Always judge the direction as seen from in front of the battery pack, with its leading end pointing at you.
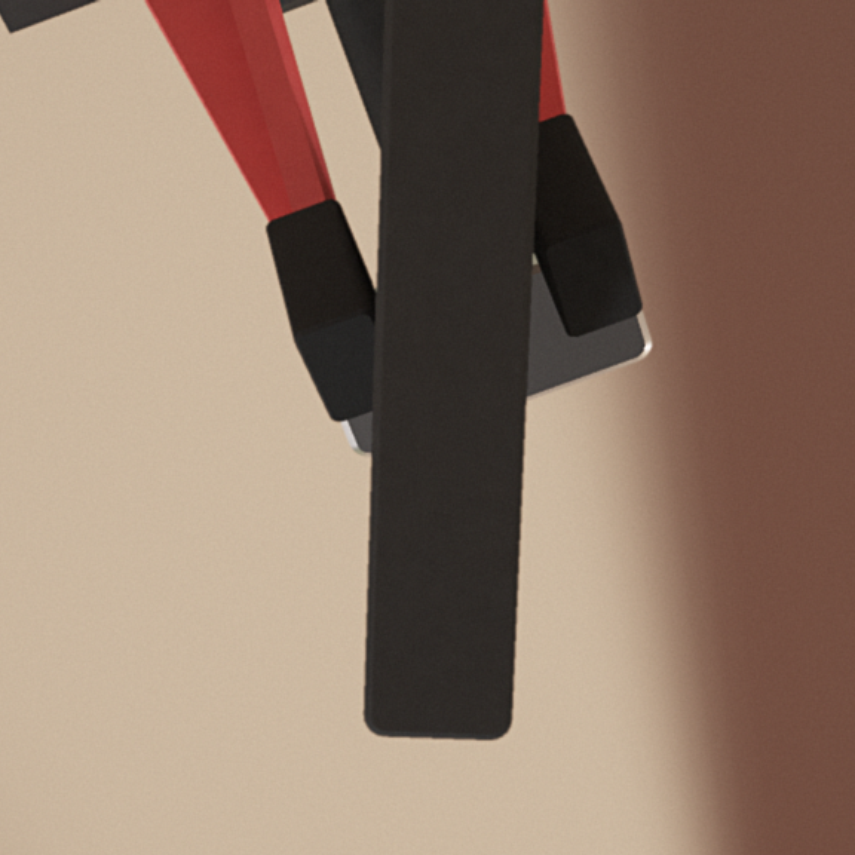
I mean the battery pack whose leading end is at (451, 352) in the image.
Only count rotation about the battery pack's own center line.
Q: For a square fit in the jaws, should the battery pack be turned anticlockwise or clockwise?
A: Anticlockwise
